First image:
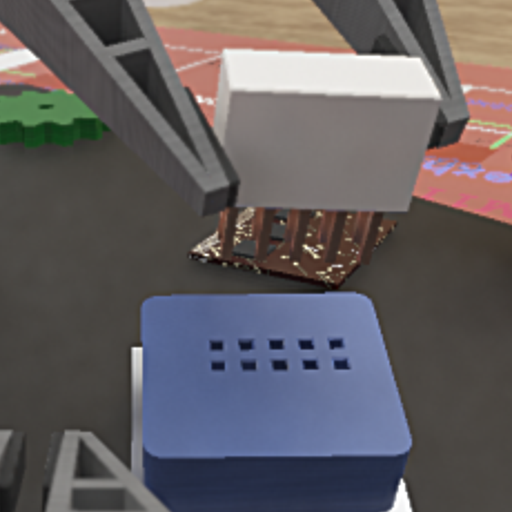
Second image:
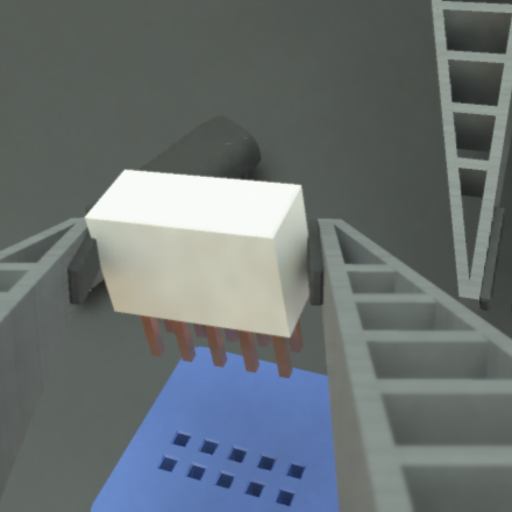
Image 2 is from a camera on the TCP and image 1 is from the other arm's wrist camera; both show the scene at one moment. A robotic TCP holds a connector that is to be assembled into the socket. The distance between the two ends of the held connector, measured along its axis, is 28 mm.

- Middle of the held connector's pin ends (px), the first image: (292, 248)
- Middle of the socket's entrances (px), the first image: (278, 353)
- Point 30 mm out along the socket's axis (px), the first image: (296, 201)
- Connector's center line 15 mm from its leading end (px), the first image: (311, 158)
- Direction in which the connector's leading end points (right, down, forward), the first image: [-0.05, 0.72, 0.69]
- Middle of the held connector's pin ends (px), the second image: (227, 350)
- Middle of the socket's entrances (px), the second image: (231, 466)
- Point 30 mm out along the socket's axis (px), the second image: (212, 333)
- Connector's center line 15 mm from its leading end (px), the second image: (209, 273)
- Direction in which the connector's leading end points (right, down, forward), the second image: [0.13, 0.83, 0.55]
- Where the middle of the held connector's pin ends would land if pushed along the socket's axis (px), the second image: (240, 452)
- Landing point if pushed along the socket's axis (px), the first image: (277, 366)
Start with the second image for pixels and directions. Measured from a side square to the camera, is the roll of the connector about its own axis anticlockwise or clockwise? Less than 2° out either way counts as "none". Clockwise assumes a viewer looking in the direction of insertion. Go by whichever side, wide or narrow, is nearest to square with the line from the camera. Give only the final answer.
Clockwise
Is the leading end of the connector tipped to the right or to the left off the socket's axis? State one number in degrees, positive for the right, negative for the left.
+4
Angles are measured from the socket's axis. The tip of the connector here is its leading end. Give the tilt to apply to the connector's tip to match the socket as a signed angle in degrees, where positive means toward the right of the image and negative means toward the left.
-4°
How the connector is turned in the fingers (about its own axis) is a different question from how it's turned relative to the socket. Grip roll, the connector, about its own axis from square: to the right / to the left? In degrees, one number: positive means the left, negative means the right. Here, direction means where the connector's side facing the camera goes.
+19
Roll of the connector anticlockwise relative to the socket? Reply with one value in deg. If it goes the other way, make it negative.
+1
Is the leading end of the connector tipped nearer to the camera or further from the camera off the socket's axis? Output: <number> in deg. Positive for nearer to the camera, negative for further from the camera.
+2
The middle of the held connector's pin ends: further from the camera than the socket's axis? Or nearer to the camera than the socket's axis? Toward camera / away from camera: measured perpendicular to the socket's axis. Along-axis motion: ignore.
Further
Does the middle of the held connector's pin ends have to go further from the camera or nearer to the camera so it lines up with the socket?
Nearer
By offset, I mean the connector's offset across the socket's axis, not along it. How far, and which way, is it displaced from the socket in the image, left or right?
1.8 mm right
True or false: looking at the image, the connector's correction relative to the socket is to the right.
False
